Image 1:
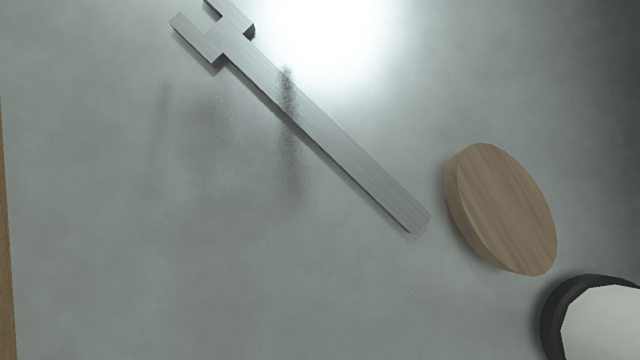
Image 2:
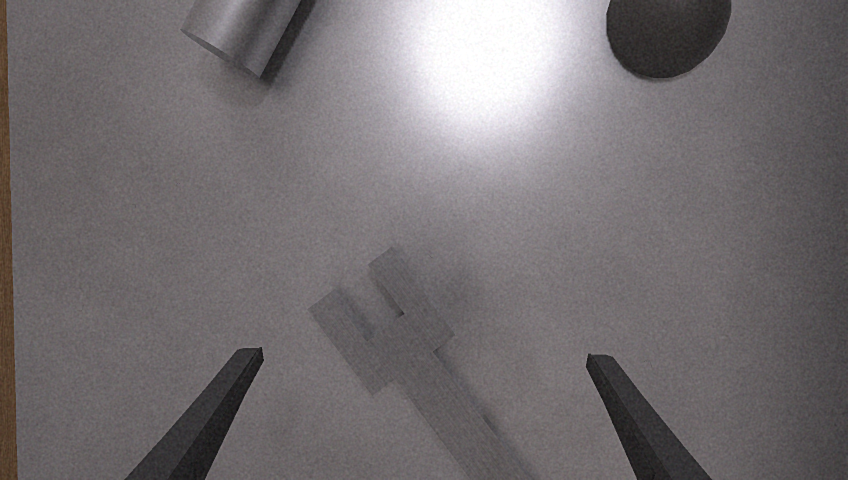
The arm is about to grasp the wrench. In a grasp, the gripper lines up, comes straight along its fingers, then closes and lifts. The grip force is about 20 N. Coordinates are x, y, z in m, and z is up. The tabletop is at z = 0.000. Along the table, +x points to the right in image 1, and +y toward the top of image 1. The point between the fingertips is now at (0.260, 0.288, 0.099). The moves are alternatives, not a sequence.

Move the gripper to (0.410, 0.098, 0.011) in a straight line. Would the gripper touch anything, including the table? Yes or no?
Yes

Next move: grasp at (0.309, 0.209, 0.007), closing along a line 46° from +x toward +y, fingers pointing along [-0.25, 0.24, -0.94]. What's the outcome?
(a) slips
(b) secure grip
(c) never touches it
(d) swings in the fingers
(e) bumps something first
b

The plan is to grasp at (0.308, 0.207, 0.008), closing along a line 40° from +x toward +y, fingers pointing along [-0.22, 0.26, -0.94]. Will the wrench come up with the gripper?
Yes

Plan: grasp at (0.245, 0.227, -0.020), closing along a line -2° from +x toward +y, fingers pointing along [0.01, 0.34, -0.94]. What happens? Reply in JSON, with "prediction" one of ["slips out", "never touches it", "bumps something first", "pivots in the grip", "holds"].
{"prediction": "bumps something first"}

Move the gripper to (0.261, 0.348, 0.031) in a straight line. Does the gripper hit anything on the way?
No.

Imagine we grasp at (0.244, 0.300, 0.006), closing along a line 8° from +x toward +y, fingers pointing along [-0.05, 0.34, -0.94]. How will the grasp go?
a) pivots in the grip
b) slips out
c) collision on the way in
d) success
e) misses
a

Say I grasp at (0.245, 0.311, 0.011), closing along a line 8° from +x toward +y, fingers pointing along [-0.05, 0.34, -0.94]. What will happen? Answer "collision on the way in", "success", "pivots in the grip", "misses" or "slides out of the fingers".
slides out of the fingers

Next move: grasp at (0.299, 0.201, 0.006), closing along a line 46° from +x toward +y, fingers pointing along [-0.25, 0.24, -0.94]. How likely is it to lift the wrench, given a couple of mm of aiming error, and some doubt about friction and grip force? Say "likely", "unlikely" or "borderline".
likely
